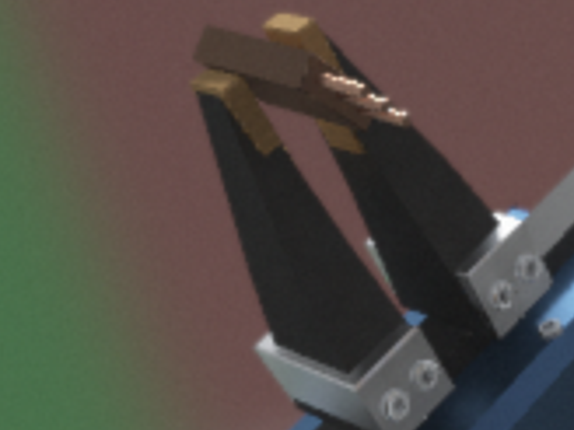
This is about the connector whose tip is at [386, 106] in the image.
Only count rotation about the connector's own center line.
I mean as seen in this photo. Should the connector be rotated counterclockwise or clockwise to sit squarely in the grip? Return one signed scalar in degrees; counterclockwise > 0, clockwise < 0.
-29

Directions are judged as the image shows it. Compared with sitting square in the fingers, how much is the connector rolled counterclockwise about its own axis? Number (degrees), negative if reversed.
+29

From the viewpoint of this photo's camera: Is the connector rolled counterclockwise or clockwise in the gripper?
counterclockwise

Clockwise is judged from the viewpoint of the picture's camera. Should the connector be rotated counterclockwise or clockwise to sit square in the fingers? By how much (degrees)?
clockwise, 29 degrees
